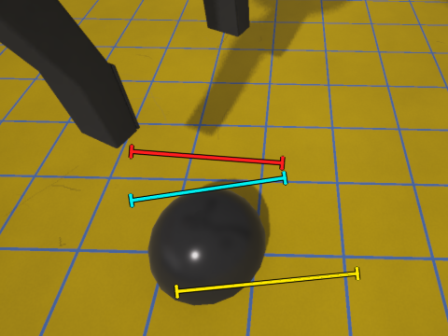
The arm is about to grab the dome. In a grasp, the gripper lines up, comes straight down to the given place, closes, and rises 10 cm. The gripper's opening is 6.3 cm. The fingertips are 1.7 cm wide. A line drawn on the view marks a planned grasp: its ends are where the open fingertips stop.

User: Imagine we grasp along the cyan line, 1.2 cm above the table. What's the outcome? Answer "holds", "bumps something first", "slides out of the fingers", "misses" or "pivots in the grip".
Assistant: slides out of the fingers
